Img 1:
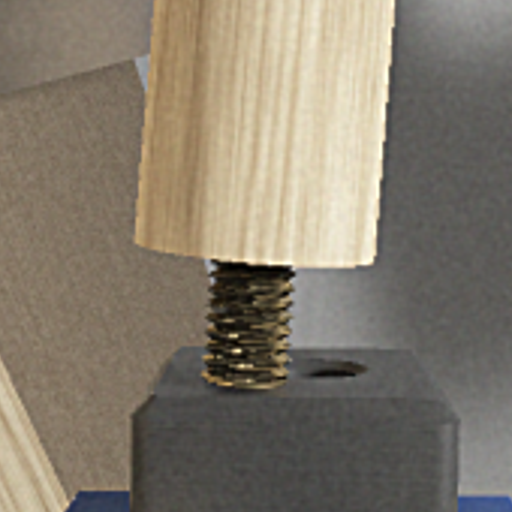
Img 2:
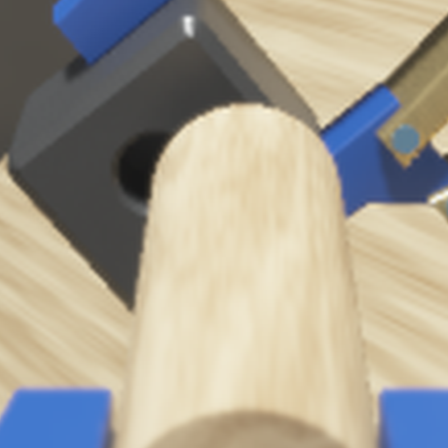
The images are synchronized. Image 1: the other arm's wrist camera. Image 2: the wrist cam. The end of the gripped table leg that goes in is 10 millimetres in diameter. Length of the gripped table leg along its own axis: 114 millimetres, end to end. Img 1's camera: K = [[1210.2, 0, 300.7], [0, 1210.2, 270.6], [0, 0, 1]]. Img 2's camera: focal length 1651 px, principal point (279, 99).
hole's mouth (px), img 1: (312, 368)
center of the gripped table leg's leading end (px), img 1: (244, 380)
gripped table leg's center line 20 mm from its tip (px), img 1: (258, 202)
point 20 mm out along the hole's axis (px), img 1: (315, 203)
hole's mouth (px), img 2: (155, 174)
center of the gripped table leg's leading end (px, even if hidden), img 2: (246, 169)
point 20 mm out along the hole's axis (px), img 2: (152, 223)
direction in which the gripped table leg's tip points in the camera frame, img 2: [-0.02, -0.23, 0.97]
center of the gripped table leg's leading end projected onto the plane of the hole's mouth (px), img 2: (246, 168)
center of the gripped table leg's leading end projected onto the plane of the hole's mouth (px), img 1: (244, 384)
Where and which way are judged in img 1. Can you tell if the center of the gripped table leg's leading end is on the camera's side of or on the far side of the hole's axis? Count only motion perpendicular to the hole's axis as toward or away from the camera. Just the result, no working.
camera's side
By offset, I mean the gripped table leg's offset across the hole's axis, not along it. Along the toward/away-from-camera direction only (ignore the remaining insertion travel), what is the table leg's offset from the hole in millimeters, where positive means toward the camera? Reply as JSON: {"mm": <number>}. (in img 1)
{"mm": 10.9}
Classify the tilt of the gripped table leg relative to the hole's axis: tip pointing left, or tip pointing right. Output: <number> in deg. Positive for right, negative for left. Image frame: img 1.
-4
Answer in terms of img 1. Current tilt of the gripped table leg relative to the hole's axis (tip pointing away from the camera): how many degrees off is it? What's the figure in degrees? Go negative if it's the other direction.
1
